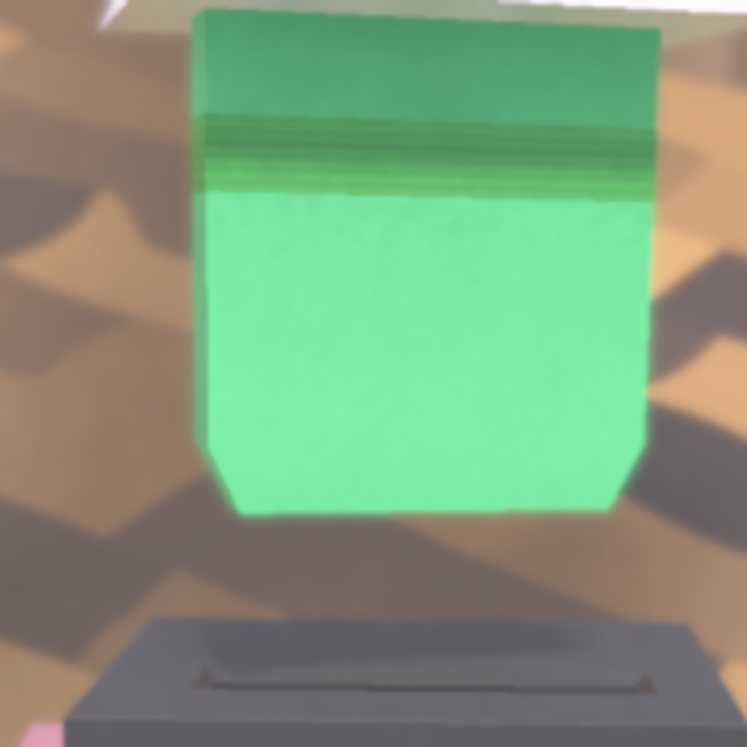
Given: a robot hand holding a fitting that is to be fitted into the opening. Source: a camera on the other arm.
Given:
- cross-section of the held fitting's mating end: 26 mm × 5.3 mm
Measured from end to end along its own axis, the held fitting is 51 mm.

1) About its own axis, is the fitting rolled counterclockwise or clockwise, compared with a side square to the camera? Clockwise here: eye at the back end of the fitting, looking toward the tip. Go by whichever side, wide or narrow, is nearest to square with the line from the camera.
Counterclockwise
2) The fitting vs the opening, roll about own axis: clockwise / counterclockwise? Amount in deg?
16° counterclockwise
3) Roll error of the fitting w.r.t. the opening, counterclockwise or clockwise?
Counterclockwise
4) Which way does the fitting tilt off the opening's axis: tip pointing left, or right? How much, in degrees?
1° left
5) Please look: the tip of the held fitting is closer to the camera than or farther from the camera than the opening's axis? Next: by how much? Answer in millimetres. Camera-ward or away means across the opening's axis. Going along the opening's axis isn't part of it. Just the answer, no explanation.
2.5 mm closer
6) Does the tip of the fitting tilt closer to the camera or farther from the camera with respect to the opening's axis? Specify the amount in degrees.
0°
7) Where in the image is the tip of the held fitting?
(419, 507)
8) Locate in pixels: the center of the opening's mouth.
(424, 679)
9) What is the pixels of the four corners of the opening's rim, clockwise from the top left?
(217, 668), (634, 673), (641, 691), (206, 686)
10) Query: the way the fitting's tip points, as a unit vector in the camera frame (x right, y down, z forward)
[-0.02, 0.97, 0.24]
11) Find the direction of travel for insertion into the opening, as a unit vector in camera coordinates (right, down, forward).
[-0.01, 0.97, 0.24]
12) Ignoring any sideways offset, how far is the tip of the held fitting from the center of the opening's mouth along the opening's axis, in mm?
10.9 mm
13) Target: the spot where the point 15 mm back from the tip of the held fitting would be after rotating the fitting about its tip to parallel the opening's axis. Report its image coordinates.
(421, 246)
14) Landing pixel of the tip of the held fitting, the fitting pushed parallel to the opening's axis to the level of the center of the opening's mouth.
(418, 687)
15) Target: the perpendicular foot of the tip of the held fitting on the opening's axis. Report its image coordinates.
(425, 502)
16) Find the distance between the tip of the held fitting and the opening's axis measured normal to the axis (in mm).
2.5
